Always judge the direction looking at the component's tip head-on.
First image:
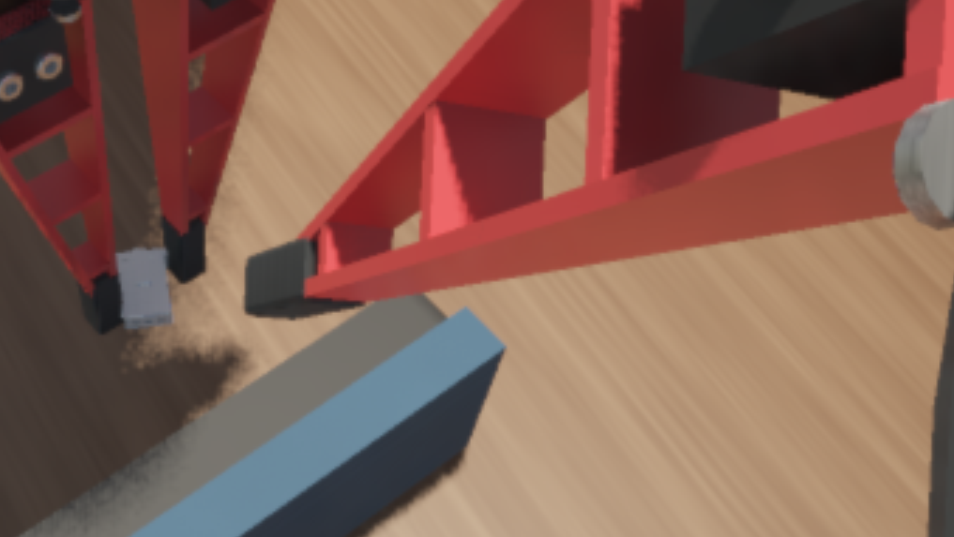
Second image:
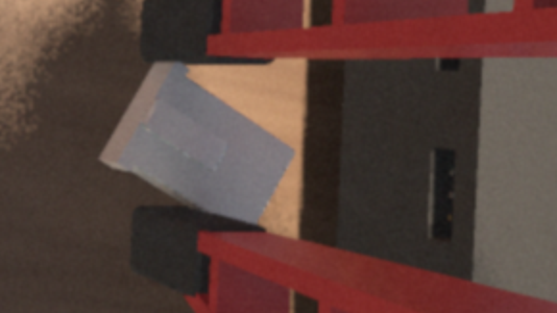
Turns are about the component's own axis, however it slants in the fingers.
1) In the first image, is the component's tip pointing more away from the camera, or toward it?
toward
